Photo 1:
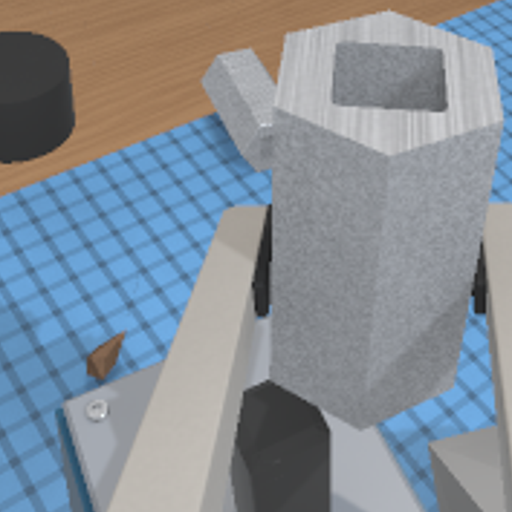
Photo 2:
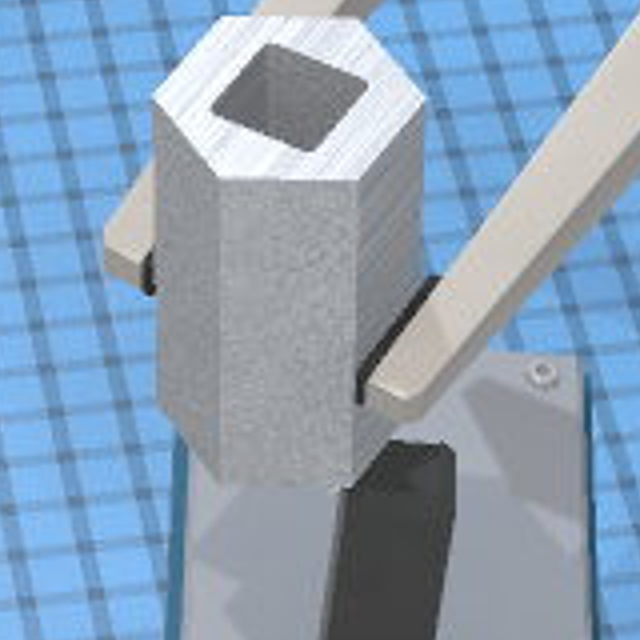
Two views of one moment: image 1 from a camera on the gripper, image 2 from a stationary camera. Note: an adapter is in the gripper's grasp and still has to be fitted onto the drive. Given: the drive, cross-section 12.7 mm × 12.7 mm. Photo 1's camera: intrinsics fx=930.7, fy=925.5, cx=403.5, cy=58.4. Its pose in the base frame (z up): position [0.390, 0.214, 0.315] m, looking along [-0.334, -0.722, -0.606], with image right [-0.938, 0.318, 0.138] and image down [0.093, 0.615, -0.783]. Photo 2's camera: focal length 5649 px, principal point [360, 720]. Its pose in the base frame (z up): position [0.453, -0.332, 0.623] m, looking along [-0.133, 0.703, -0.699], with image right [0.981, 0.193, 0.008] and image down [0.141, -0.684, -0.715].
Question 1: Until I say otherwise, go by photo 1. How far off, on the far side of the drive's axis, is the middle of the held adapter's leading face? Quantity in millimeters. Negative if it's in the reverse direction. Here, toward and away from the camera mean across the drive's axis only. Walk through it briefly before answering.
Photo 1: leading end at [363, 342], drive at [275, 412]
Photo 2: leading end at [286, 407], drive at [402, 466]
Let g be the gap along the axis, d the offset away from photo 1's camera, and s the offset to the right in photo 1
s ≈ 12.8 mm
In photo 1 it looks 7.8 mm out along the axis: 0.48 g + 0.87 d - 0.08 s = 7.8
In photo 2 it looks 4.6 mm out along the axis: 0.75 g - 0.63 d + 0.21 s = 4.6
Solving: g = 7.6 mm, d = 6.0 mm
=> +6.0

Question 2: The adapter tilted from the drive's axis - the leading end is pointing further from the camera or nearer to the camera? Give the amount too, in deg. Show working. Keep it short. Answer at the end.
Leading end at [363, 342]
30 mm back along its center line: [378, 188]
If it were straight, that would be at [368, 207]
The difference has a component of 20.4 px further from the camera
At about 6.08 px/mm, that's 20.4 / 6.08 = 3.4 mm
Its rear end leans asin(3.4 / 30) = 7° that way, so its leading end points nearer to the camera
=> nearer, 7°

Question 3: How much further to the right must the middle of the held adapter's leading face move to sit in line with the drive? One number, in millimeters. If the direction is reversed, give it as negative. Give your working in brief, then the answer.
Leading end at [363, 342], drive at [275, 412]
Gap along the axis ≈ 7.5 mm
Pushed straight on, it lands at [361, 370]
Its miss has a component of 87.6 px to the right
Scale that way ≈ 6.85 px/mm
Offset = 87.6 / 6.85 = 12.8 mm
=> -12.8

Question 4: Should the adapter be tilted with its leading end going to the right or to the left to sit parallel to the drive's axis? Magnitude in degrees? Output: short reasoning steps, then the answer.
Leading end at [363, 342]
30 mm back along its center line: [378, 188]
If it were straight, that would be at [368, 207]
The difference has a component of 11.4 px to the right
At about 7.97 px/mm, that's 11.4 / 7.97 = 1.4 mm
Its rear end leans asin(1.4 / 30) = 3° that way, so its leading end points to the left
=> right, 3°

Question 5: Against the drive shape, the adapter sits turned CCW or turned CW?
CW

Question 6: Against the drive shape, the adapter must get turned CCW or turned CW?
CCW
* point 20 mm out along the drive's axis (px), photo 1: [269, 334]
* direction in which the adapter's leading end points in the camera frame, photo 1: [-0.09, 0.83, 0.56]
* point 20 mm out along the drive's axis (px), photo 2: [422, 333]
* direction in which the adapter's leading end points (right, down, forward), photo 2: [-0.02, 0.66, 0.75]
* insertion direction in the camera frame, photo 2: [-0.11, 0.71, 0.70]
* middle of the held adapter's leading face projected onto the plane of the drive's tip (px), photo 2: [279, 456]

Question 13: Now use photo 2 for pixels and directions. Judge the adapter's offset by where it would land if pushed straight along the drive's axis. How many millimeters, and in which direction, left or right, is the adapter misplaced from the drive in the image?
14.1 mm, left

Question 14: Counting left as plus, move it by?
-14.1 mm

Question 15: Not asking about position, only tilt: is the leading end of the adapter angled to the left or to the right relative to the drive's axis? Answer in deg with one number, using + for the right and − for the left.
+5

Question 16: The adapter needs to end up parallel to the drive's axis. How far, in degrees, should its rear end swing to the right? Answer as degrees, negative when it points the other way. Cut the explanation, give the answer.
+5
